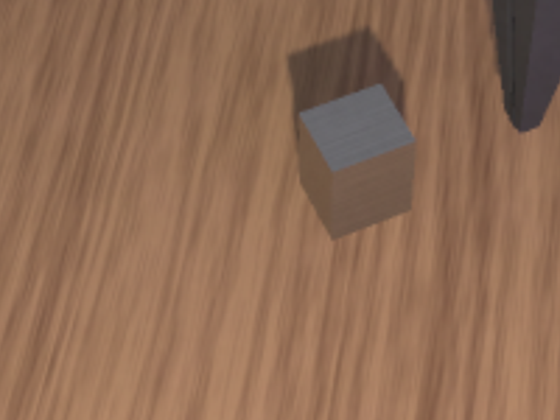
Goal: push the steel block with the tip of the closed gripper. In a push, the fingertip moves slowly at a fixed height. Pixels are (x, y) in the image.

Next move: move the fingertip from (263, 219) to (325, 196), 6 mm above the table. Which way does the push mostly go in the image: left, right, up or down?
right

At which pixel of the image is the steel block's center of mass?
(356, 162)

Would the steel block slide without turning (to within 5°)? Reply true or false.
true
